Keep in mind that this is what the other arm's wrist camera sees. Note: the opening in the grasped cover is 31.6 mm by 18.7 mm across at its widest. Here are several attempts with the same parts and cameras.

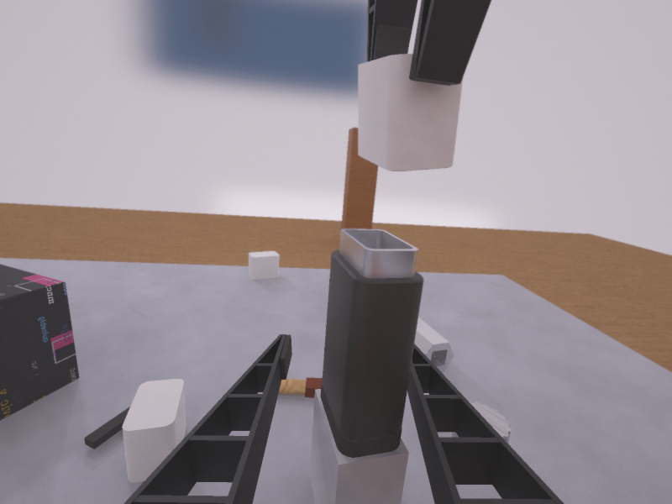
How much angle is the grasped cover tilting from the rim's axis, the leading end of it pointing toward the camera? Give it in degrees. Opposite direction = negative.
-10.2
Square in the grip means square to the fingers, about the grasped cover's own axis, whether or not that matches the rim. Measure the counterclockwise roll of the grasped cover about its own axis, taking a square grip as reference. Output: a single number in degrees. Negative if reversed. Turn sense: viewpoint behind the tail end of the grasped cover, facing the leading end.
3.3
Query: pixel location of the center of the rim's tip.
(376,238)

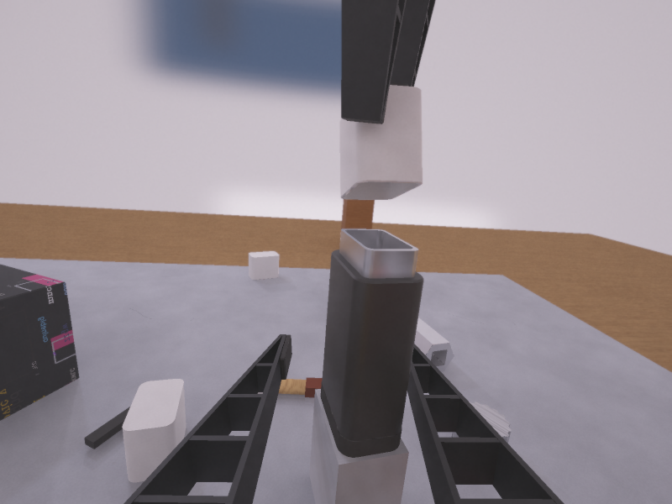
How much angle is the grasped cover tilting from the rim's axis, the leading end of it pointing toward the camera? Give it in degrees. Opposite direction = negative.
15.0
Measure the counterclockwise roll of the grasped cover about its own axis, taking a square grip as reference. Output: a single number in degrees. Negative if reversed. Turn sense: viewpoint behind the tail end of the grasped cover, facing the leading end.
27.1
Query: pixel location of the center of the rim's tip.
(376,238)

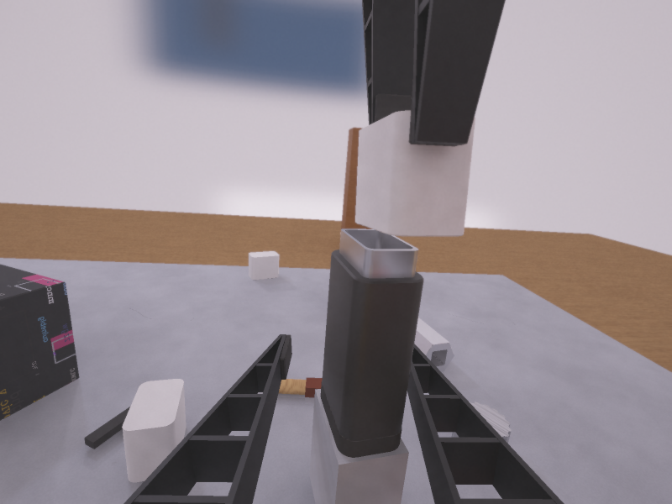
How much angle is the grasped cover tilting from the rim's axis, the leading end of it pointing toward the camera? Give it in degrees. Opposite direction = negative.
4.2
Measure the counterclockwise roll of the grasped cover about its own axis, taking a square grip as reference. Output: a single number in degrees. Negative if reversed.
7.5
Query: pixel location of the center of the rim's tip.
(376,238)

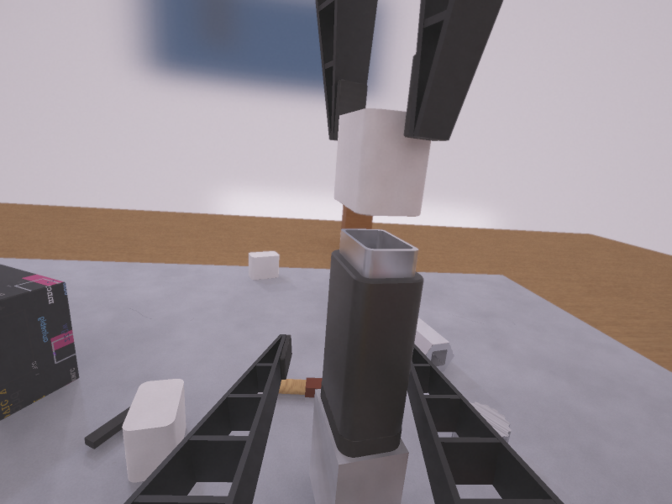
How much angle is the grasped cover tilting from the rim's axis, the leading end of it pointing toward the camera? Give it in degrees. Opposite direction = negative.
-1.7
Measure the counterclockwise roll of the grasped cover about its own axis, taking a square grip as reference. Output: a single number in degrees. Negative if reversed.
-15.1
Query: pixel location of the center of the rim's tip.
(376,238)

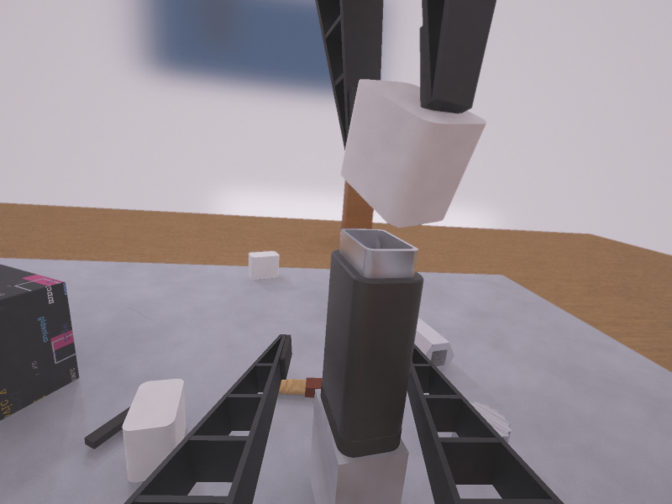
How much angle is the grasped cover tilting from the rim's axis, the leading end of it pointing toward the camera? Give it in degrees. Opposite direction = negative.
-22.0
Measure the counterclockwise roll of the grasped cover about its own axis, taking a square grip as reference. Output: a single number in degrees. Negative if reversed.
0.1
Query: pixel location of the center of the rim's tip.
(376,238)

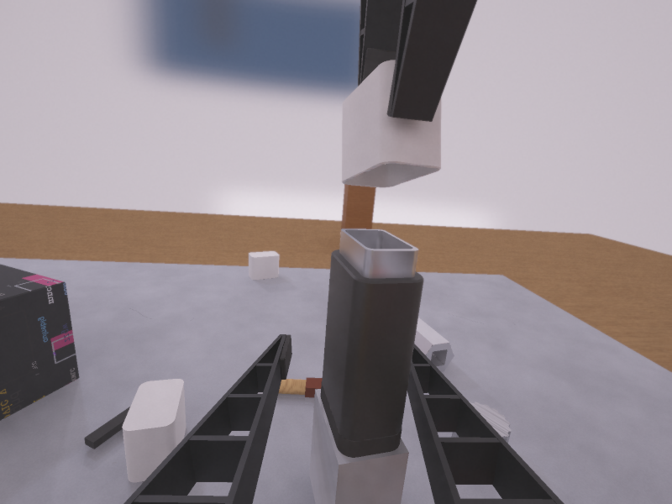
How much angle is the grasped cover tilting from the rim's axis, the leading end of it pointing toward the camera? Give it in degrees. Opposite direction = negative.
14.9
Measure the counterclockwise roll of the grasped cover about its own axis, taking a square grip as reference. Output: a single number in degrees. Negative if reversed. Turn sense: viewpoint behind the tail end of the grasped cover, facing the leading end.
12.8
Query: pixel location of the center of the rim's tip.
(376,238)

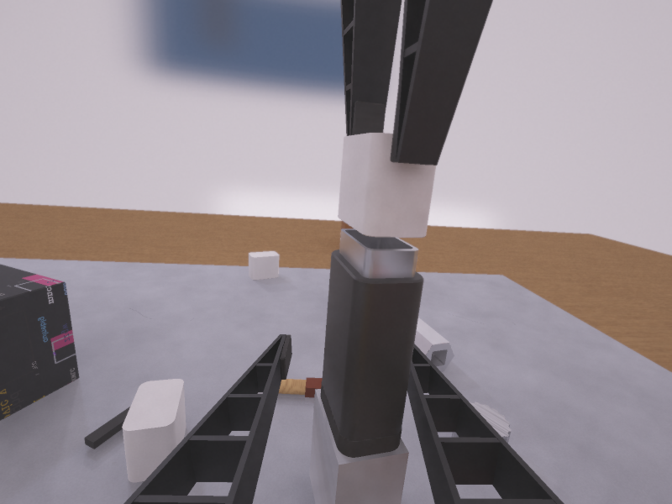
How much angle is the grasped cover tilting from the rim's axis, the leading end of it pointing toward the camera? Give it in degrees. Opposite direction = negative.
0.0
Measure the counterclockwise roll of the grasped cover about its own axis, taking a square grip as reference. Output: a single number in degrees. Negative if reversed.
0.0
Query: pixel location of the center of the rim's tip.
(376,238)

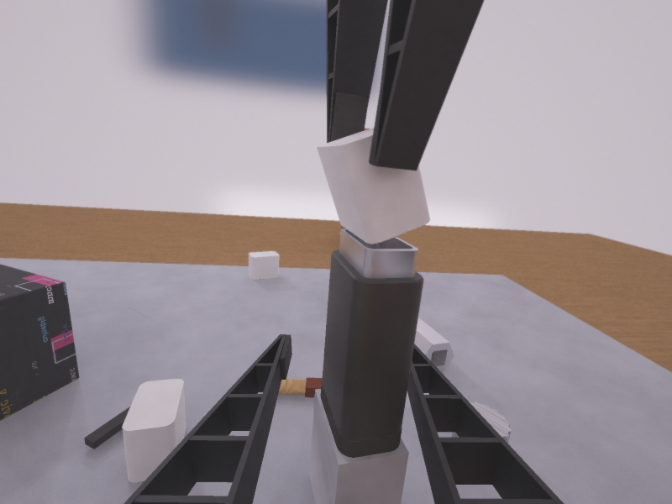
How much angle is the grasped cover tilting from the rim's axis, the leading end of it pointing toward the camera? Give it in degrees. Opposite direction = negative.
-9.0
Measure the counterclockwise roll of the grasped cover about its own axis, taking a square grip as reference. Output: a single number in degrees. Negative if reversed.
-0.1
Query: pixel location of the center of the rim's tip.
(376,238)
